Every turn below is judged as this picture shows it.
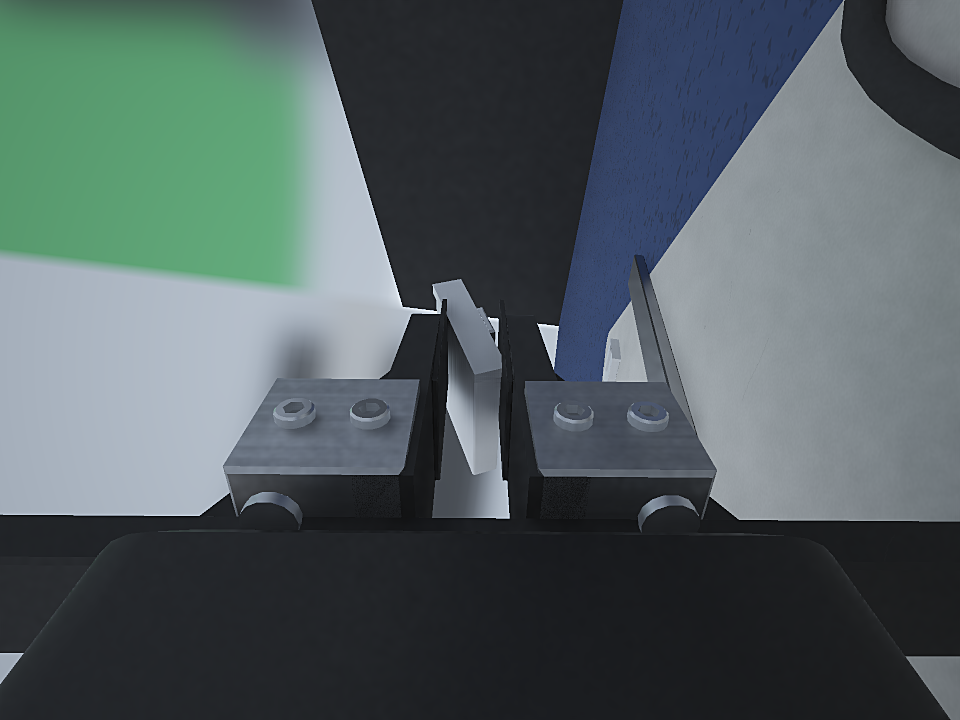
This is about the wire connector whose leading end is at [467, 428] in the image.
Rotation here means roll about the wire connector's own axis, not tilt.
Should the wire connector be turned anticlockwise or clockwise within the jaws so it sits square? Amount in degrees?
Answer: 18.8 degrees clockwise
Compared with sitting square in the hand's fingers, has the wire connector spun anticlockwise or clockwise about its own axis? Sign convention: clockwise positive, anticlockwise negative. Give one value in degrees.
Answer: -18.8
